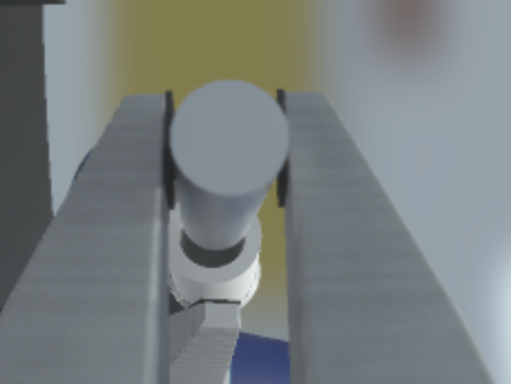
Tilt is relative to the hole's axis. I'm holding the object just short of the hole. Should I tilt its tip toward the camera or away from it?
Toward the camera.

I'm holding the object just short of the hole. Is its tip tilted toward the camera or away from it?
Away from the camera.

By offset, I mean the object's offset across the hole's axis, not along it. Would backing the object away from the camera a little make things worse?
Yes

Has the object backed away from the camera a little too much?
Yes

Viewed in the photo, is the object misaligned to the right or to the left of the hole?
Right

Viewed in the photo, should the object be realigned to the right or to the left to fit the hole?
Left
